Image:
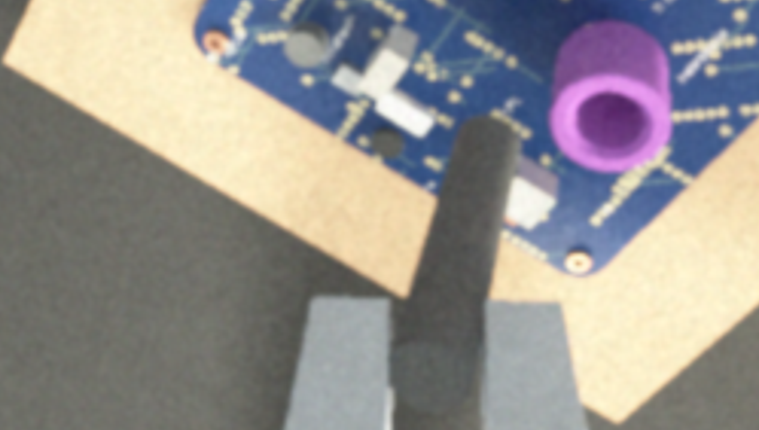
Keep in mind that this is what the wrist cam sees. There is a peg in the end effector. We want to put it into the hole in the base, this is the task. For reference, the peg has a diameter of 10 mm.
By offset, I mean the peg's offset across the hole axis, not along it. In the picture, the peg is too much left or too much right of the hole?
Too much left

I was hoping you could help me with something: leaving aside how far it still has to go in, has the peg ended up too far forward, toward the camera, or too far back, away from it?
back

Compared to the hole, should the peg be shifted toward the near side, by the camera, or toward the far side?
Toward the near side, 1.7 mm.

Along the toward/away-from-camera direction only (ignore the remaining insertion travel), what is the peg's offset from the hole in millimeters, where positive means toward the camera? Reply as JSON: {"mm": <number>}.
{"mm": -1.7}

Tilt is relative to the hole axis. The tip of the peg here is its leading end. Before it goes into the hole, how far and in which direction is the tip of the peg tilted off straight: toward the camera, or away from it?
3° away from the camera
